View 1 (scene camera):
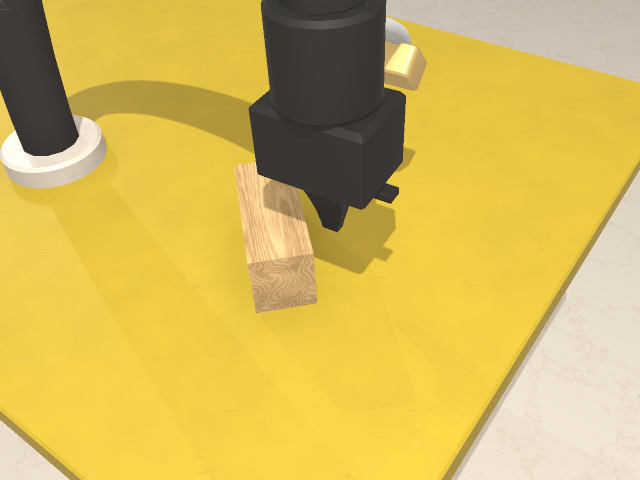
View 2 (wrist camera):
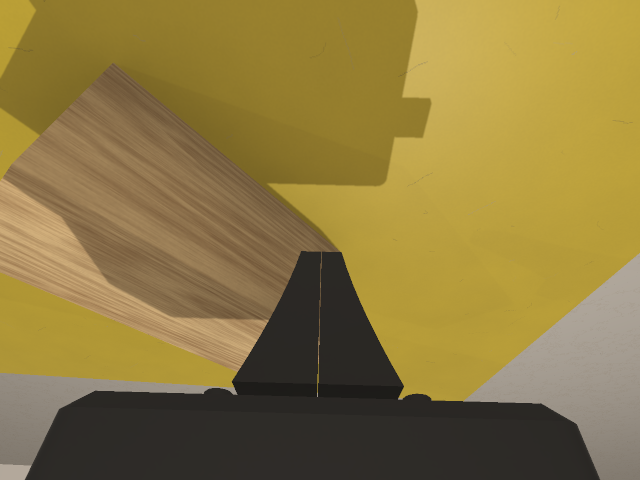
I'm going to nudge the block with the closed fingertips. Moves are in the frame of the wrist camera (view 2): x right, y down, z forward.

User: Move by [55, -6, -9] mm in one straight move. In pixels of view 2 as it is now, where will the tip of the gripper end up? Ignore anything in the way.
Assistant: [514, 236]

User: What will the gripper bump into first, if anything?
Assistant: Nothing

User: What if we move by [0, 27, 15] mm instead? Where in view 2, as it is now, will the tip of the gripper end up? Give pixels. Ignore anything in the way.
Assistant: [321, 332]
